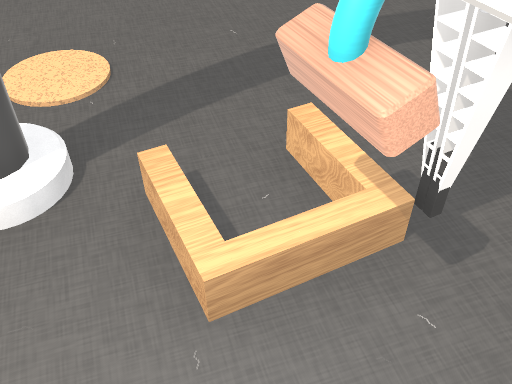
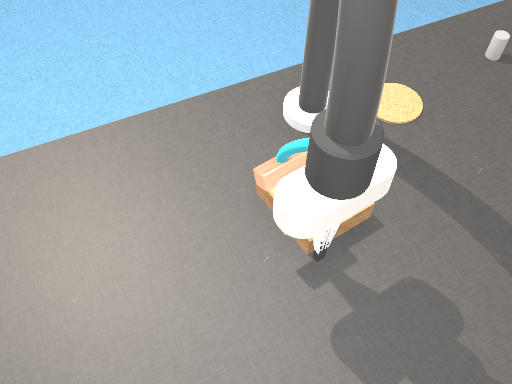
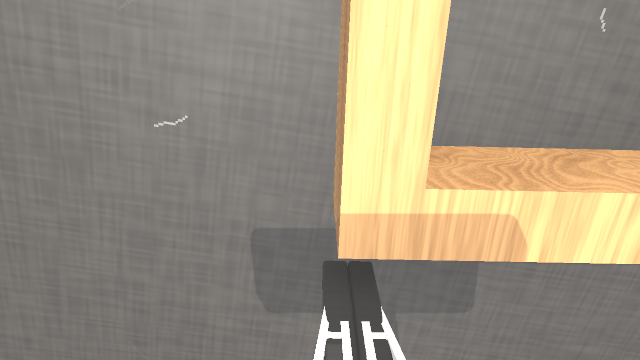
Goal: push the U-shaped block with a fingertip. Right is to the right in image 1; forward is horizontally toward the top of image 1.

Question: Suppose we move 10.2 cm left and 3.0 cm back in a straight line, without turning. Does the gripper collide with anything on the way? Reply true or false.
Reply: true
